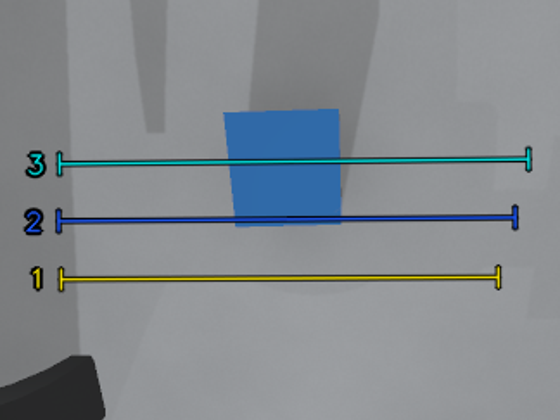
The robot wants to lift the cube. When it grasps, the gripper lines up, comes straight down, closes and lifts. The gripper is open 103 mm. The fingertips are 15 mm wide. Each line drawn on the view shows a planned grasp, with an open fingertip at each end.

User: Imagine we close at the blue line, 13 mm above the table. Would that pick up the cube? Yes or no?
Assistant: Yes
